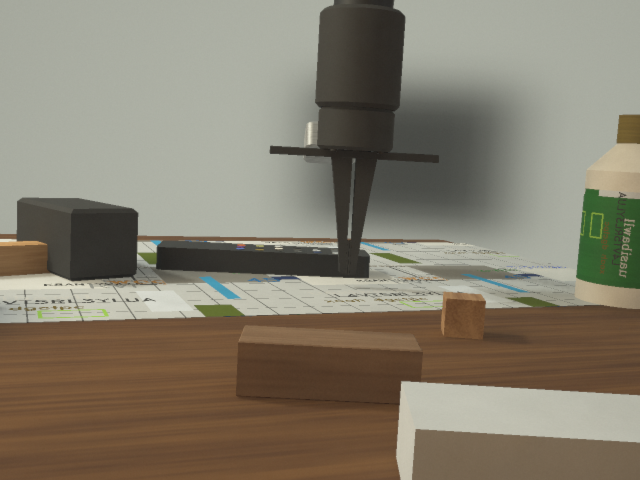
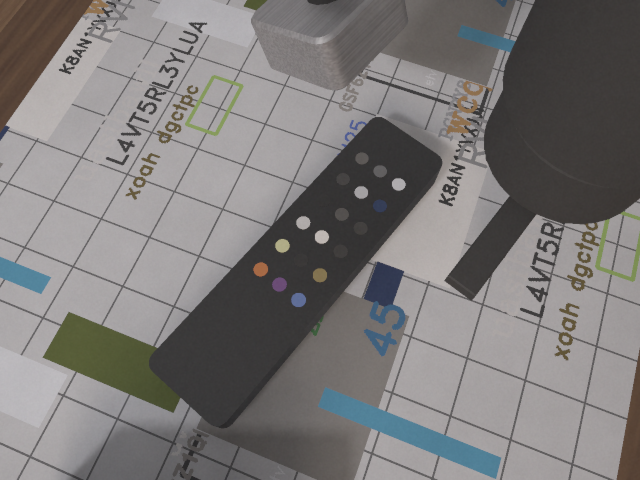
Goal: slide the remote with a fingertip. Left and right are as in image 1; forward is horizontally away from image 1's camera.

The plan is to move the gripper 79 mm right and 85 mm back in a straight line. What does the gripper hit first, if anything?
Nothing
